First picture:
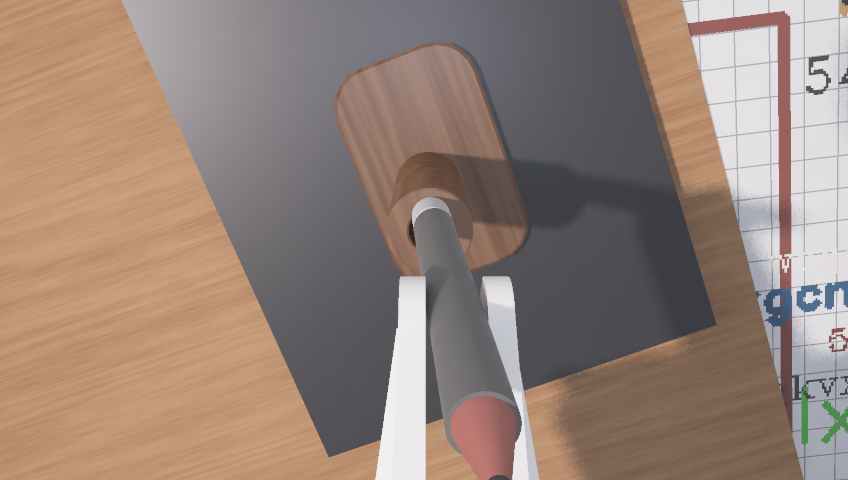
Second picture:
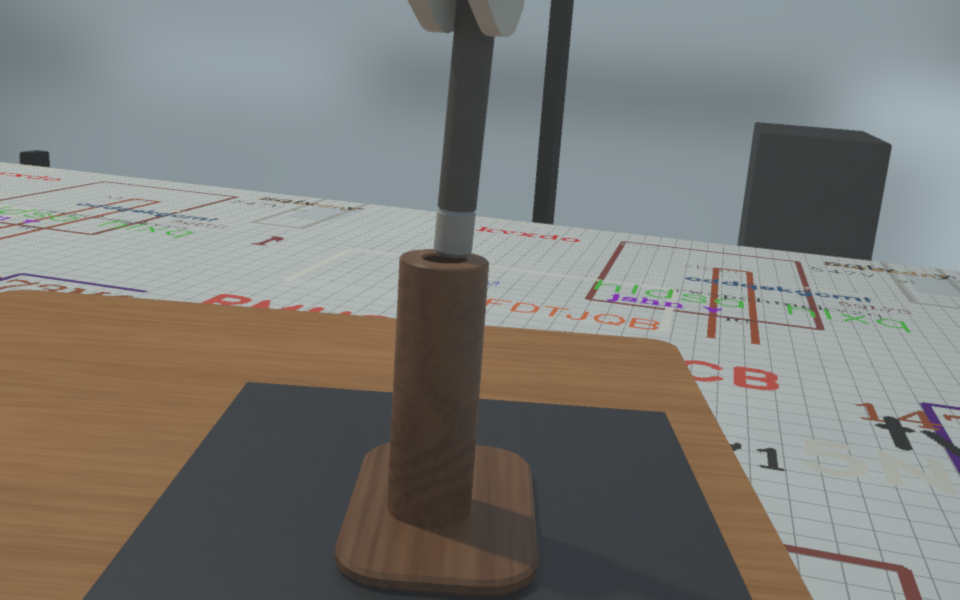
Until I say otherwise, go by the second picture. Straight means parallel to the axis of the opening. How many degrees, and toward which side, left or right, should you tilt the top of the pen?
2 degrees, left

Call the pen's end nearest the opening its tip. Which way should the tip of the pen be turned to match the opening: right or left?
Right

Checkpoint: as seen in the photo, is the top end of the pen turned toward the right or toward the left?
right

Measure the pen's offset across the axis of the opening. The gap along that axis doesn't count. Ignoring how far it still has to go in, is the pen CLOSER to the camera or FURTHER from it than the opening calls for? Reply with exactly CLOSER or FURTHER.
FURTHER

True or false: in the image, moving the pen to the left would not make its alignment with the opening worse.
True

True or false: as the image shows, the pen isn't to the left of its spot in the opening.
True

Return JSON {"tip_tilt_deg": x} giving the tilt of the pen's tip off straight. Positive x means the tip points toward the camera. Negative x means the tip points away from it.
{"tip_tilt_deg": -4}

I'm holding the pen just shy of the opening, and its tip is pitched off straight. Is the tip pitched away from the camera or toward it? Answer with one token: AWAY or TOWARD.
AWAY

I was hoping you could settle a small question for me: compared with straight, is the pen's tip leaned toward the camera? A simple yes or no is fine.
No
